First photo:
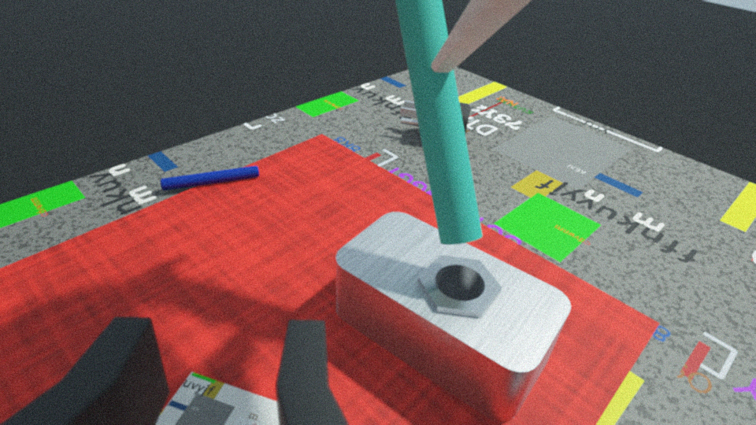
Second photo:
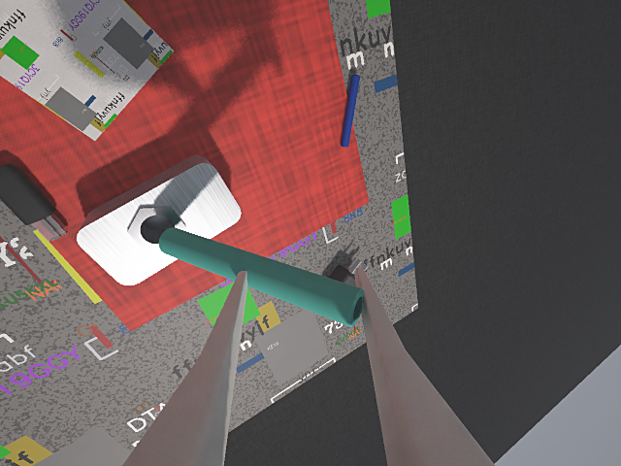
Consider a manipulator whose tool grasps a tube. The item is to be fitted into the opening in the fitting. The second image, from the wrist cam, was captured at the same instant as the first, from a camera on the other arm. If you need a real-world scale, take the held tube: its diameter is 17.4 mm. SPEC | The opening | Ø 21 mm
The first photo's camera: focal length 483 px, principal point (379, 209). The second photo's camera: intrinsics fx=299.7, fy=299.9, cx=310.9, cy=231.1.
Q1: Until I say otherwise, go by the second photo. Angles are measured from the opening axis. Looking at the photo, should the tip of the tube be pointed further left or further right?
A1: It should be pointed further right.

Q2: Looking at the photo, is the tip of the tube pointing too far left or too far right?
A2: It's pointing too far left.

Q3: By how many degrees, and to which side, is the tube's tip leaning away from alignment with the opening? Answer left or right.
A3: 33 degrees, left

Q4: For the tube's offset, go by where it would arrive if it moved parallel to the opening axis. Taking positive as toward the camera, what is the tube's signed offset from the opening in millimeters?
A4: -1.6 mm

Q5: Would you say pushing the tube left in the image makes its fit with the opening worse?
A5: No

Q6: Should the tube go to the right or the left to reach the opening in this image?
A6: The left

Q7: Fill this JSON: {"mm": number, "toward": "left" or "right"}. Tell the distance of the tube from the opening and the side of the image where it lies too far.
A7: {"mm": 6.9, "toward": "right"}
